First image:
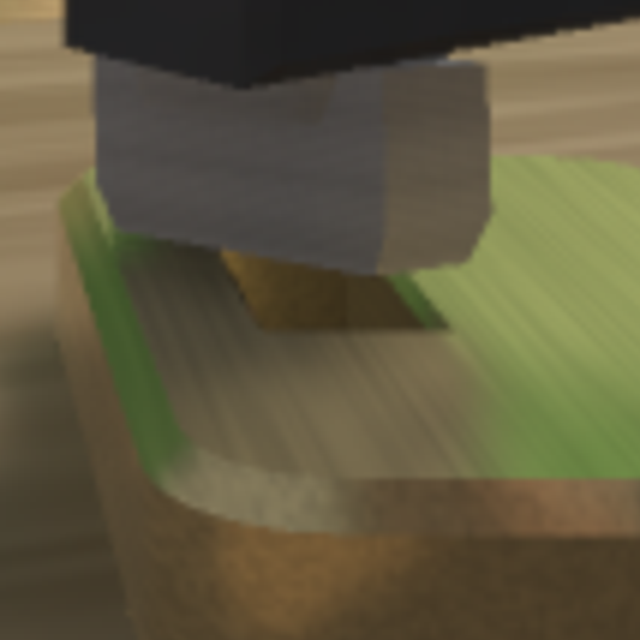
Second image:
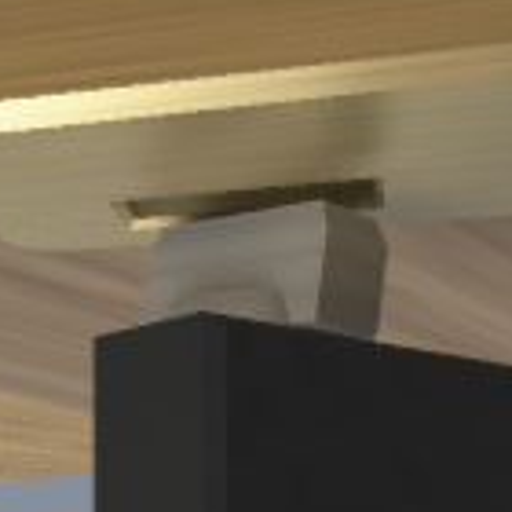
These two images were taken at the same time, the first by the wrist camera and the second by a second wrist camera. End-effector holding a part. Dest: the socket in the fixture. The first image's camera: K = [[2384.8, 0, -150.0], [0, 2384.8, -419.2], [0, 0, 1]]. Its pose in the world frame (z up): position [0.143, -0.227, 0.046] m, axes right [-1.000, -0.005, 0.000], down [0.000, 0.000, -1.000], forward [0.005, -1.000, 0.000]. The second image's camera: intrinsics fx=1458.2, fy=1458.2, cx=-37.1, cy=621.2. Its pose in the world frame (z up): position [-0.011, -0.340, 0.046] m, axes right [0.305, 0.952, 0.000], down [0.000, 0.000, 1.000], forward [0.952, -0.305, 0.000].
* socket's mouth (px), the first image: [310, 263]
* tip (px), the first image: [284, 246]
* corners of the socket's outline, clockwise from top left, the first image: [205, 210], [345, 210], [435, 325], [269, 325]
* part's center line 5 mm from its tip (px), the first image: [282, 150]
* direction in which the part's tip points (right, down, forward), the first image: [0.00, 0.99, -0.12]
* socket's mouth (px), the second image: [247, 205]
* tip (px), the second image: [265, 223]
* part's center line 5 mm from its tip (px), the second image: [259, 280]
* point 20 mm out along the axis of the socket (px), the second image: [247, 432]
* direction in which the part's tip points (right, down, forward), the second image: [0.12, -0.99, -0.04]
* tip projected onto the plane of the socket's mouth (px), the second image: [265, 208]
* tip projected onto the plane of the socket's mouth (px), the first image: [284, 271]
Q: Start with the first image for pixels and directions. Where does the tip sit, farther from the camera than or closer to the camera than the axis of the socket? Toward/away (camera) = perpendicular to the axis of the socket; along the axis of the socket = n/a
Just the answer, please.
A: closer
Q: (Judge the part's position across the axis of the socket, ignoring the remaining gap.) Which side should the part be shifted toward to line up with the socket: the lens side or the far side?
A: the far side
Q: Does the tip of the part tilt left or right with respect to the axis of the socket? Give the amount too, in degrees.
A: 1° right
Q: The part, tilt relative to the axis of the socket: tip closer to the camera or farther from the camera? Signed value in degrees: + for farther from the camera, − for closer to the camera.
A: -7
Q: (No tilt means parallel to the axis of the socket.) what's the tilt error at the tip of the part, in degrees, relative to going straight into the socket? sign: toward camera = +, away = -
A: +7°
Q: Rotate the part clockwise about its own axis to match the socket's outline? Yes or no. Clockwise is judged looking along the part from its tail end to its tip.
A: yes
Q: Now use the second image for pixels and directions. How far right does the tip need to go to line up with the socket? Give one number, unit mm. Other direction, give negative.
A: -2
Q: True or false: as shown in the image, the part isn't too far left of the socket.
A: True
